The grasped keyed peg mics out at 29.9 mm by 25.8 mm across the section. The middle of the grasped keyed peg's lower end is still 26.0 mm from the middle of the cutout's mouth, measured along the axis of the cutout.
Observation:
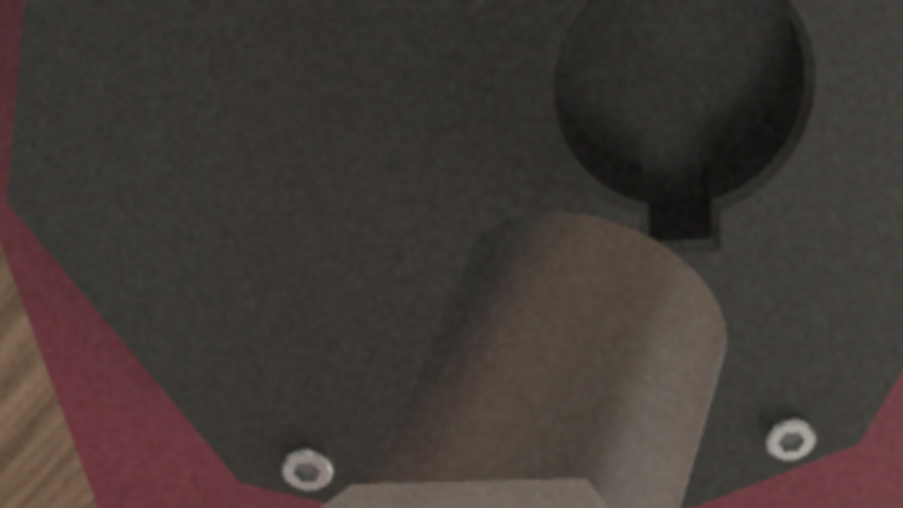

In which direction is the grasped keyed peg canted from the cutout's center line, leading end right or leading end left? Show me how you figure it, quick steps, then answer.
Leading end at (594, 308)
20 mm back along its center line: (534, 478)
If it were straight, that would be at (606, 435)
The difference has a component of 81.6 px left
At about 11.69 px/mm, that's 81.6 / 11.69 = 7.0 mm
Its back end leans asin(7.0 / 20) = 20° that way, so its leading end points right
Answer: right
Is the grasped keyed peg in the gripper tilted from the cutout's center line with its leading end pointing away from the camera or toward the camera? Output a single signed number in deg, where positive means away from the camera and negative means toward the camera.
-14
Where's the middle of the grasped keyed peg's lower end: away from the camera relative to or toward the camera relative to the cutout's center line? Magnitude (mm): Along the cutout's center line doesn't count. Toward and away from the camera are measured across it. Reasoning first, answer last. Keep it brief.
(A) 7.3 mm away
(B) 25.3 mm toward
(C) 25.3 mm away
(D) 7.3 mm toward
Leading end at (594, 308), cutout at (680, 94)
Gap along the axis ≈ 26.0 mm
Pushed straight in, it lands at (582, 178)
Its miss has a component of 66.7 px away from the camera
Scale that way ≈ 9.14 px/mm
Offset = 66.7 / 9.14 = 7.3 mm
Answer: A
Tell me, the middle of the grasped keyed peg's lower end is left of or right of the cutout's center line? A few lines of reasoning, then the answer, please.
Leading end at (594, 308), cutout at (680, 94)
Gap along the axis ≈ 26.0 mm
Pushed straight in, it lands at (582, 178)
Its miss has a component of 108.7 px left
Scale that way ≈ 9.58 px/mm
Offset = 108.7 / 9.58 = 11.3 mm
Answer: left
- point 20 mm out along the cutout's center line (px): (700, 186)
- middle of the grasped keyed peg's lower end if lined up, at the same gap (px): (706, 217)
